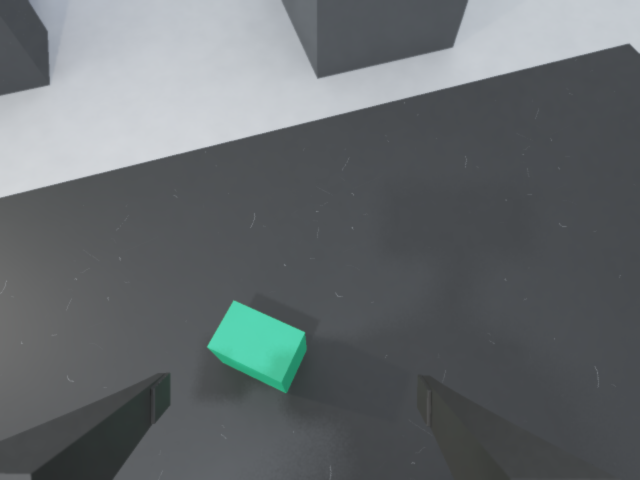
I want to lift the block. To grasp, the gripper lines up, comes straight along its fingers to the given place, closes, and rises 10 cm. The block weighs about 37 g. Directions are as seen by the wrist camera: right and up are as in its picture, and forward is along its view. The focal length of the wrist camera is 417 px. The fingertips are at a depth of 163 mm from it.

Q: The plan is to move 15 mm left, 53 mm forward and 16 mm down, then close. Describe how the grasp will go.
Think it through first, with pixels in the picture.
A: Open fingertips: (177, 382) and (363, 384)
Their height above the table: 21 mm
Way in: clear.
The fingers overlap it by 15 mm from their tips.
They meet a corner or a slope.
That's too steep for friction to hold.
Answer: It slips out as the fingers close.
